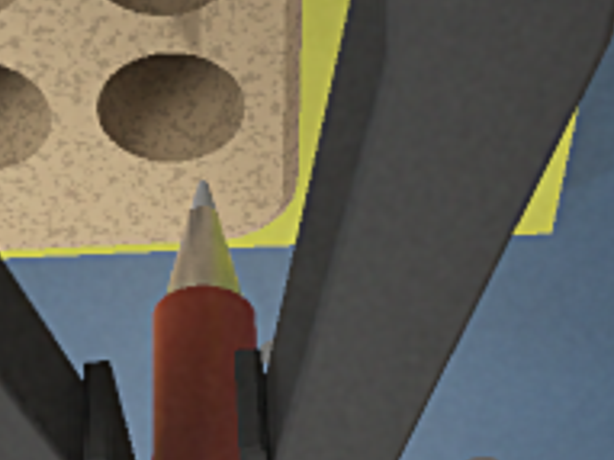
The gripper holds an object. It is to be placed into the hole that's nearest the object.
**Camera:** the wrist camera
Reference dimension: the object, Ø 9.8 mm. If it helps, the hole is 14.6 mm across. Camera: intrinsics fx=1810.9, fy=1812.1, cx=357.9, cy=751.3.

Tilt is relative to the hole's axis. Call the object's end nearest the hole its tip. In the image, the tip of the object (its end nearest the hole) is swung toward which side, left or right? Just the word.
right
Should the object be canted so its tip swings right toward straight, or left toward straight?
Left
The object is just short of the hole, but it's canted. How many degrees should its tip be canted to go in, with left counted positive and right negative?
+3.2°
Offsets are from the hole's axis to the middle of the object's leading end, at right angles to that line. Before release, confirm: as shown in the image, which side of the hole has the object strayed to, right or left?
Right
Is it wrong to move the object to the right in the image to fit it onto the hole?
Yes
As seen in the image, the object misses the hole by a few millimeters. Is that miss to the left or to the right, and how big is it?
To the right, 2.6 mm
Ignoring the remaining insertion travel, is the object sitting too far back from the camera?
Yes.
